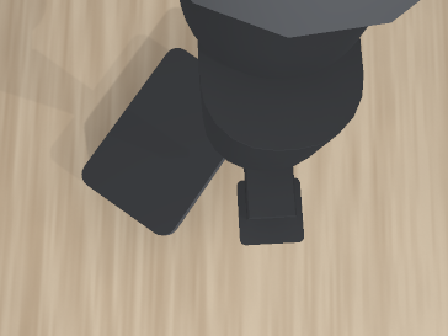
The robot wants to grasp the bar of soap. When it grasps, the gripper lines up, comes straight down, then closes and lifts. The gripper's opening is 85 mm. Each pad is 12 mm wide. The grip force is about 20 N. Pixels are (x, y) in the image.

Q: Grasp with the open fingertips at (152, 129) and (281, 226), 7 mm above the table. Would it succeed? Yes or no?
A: No
